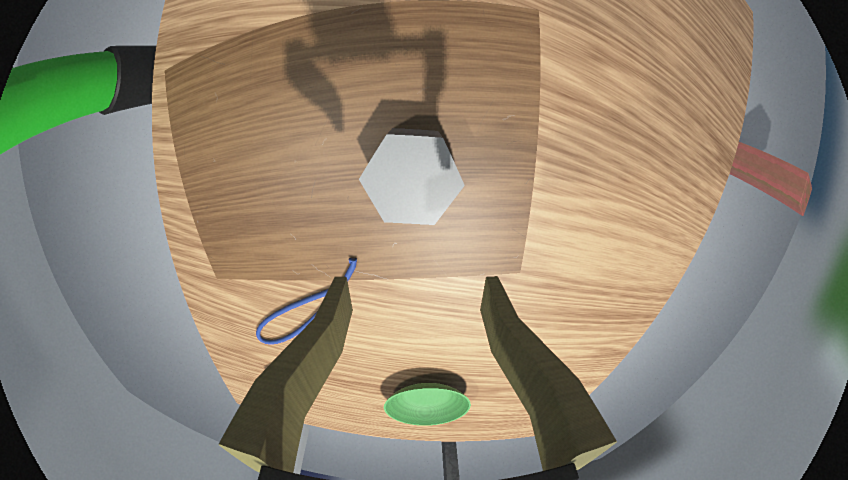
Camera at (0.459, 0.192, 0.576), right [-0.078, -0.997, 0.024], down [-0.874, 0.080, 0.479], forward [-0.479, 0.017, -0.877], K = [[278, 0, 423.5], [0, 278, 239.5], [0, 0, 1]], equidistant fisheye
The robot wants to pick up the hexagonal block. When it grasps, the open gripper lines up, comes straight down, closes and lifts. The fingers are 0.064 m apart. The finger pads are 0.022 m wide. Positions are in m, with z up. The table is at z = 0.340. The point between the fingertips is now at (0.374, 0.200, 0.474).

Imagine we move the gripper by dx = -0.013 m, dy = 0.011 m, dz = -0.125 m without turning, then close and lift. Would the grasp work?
No.

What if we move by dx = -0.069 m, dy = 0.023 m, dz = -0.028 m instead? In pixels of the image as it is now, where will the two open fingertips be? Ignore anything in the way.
(349, 344) and (438, 345)

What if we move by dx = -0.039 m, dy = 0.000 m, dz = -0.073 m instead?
(379, 273) and (462, 272)

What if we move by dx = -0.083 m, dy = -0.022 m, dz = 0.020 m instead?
(412, 410) and (511, 404)

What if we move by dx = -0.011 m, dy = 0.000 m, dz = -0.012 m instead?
(358, 296) and (477, 295)

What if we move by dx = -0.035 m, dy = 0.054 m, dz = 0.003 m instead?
(279, 343) and (383, 352)

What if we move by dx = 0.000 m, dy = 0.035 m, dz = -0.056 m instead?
(317, 243) and (412, 243)

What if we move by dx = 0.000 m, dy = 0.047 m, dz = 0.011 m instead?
(261, 310) and (384, 317)

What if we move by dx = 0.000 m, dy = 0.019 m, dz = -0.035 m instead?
(331, 258) and (438, 258)
